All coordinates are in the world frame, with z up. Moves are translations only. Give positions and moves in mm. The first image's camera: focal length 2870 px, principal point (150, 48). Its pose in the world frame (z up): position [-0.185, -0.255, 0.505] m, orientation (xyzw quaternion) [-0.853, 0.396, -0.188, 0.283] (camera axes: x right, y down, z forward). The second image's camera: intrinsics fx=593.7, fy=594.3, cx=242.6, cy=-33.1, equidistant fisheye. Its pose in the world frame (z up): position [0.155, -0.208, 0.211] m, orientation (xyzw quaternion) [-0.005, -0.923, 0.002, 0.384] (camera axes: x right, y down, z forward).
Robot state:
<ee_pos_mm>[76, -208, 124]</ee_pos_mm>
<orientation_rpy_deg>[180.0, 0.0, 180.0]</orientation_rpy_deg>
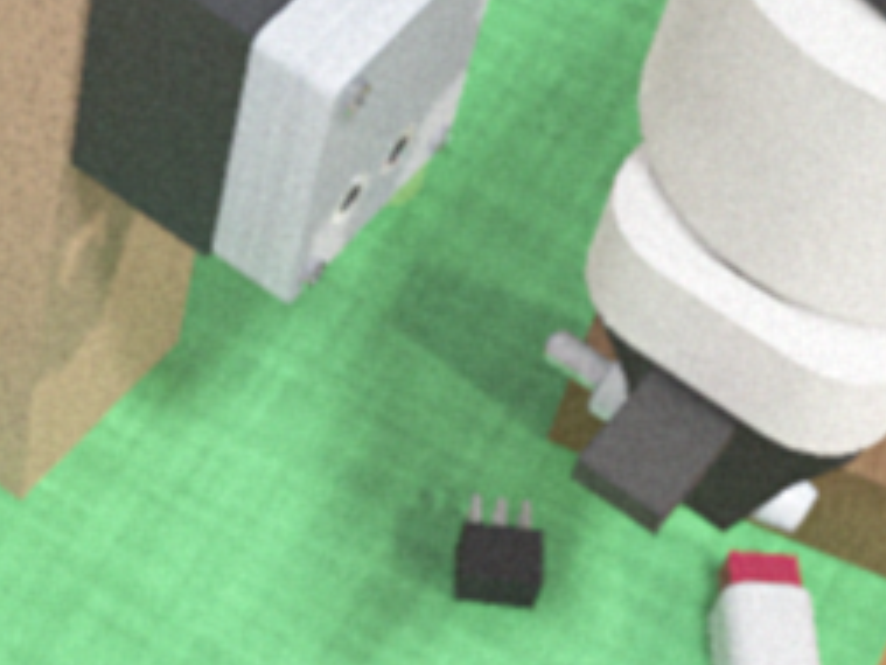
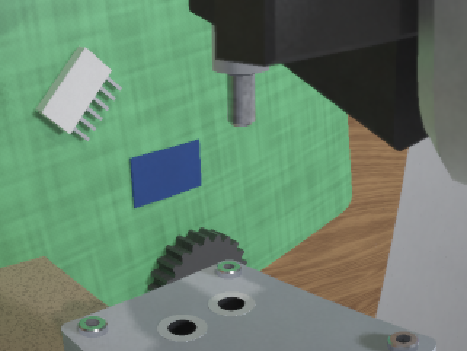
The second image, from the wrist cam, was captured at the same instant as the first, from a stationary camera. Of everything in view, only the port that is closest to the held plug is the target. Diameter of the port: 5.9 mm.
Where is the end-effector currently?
[76, -208, 124]
